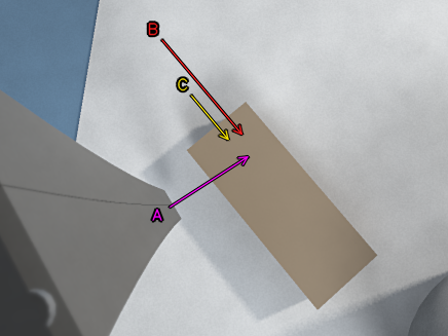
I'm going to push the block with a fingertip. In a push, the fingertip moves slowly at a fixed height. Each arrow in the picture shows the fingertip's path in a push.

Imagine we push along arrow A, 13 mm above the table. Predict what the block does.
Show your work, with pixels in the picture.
The push goes from (169, 207) to (247, 156).
In the picture, it goes mostly right.
The center of mass is at (280, 201).
The push's line passes above the center of mass.
Pushing right, above the center of mass, turns it clockwise.
Answer: It slides, and turns clockwise by about 20° (seen from above).
